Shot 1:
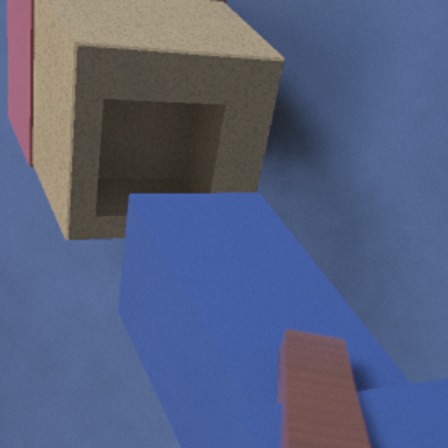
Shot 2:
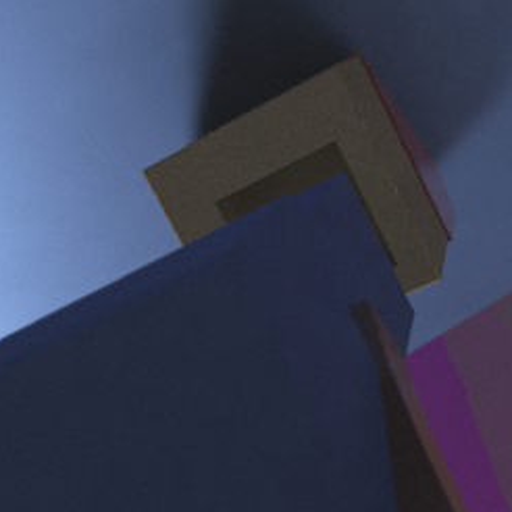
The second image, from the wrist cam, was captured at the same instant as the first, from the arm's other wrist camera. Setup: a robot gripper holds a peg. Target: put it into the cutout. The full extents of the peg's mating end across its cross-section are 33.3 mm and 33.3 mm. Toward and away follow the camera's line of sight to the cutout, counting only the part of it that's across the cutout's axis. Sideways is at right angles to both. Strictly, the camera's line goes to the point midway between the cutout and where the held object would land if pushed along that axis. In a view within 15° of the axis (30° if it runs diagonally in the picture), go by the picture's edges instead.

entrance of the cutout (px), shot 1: (159, 161)
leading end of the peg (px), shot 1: (187, 252)
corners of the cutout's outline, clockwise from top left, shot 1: (103, 98), (225, 104), (207, 214), (95, 216)
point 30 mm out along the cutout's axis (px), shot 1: (195, 215)
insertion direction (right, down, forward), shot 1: [-0.41, -0.65, 0.64]
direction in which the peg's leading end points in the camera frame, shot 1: [-0.41, -0.65, 0.64]
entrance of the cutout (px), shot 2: (305, 233)
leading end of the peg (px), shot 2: (309, 275)
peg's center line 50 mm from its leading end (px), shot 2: (262, 349)
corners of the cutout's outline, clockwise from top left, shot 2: (214, 202), (335, 140), (397, 265), (277, 321)
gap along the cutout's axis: 0.038 m
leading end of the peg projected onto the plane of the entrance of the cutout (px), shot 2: (333, 237)
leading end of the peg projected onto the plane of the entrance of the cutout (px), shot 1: (143, 180)
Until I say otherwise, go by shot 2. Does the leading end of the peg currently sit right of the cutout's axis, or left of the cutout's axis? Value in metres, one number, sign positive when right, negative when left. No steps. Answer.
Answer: 0.007
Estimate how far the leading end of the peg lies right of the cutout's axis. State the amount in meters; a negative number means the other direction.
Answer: 0.007
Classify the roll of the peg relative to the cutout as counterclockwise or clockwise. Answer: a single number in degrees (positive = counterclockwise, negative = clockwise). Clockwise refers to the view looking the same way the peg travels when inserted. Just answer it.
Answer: 0
